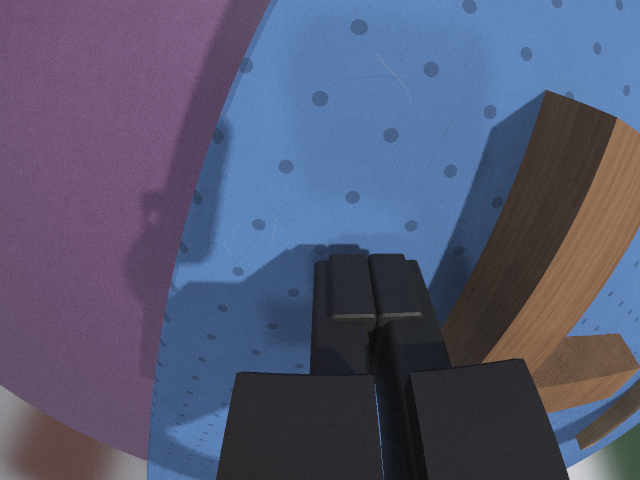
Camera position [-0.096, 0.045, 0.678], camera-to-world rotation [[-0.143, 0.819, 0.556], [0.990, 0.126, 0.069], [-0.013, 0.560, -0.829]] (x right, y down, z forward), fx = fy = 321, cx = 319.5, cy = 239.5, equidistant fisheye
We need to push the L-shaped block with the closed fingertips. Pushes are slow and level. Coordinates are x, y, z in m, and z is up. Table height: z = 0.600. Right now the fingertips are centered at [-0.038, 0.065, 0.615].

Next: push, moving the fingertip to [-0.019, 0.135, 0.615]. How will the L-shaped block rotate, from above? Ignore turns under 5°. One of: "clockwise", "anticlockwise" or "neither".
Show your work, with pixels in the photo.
The push goes from [363, 292] to [525, 342].
In the photo, it goes mostly right.
The center of mass is at [547, 344].
The push's line passes through the center of mass.
Pushing right, through the center of mass, slides it with almost no turn.
Answer: neither

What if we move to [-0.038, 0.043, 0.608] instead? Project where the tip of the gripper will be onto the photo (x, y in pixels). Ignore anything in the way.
[285, 265]

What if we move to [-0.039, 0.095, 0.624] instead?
[473, 321]

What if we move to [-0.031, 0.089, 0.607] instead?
[429, 297]

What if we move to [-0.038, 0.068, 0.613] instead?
[373, 288]

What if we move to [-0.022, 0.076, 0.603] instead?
[382, 305]
